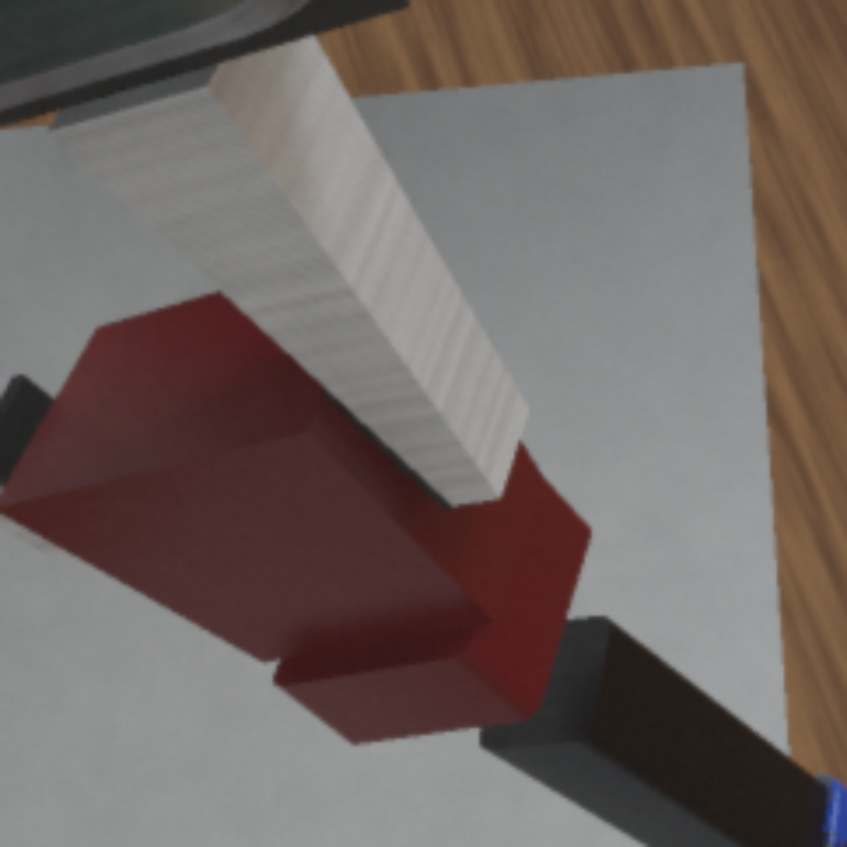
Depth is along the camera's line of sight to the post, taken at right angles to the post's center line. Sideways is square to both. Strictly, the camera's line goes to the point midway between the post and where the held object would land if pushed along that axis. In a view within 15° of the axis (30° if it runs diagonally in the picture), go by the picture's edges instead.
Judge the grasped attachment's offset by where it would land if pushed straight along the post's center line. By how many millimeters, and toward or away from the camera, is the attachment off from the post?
5.7 mm toward the camera.
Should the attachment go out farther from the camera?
Yes
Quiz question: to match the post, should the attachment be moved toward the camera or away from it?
Away from it
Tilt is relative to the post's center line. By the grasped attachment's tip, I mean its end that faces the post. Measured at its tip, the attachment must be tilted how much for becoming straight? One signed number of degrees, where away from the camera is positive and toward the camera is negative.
+5°
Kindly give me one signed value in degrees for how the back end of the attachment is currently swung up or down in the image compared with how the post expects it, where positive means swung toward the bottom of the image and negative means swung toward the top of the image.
-7°
